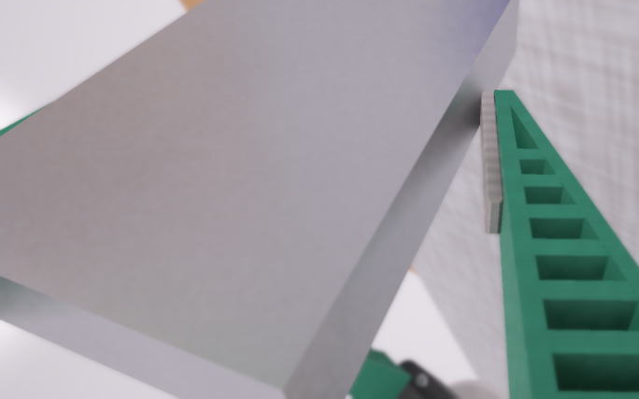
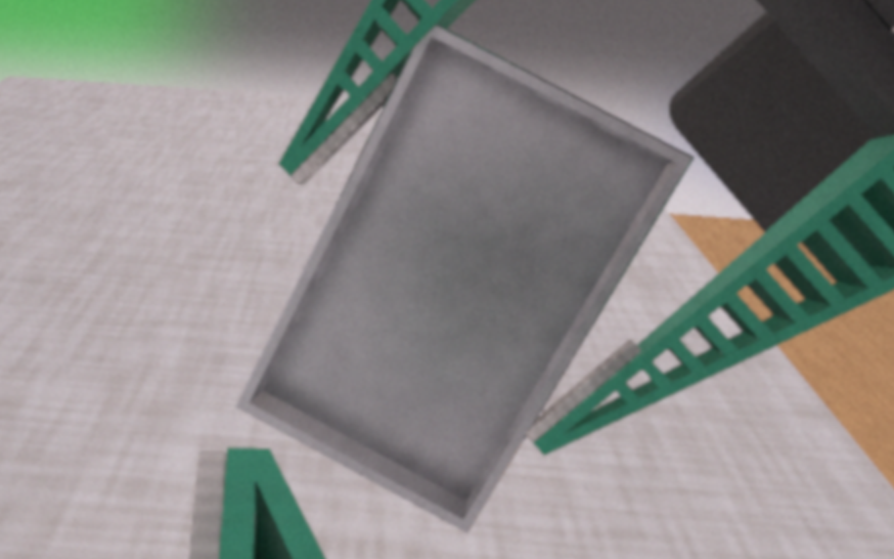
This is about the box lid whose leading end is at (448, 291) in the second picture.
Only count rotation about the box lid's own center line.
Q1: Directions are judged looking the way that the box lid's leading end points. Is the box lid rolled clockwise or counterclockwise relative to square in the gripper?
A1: Clockwise

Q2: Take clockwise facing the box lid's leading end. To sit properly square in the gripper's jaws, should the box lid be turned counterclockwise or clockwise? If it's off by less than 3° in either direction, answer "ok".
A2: Clockwise

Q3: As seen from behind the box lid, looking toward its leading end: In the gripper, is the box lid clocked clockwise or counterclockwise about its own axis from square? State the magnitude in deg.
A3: Clockwise, 19°

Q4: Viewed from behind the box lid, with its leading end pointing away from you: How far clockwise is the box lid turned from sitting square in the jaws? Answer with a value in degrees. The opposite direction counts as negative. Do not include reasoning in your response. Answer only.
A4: 19

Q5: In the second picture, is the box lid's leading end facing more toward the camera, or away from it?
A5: Toward
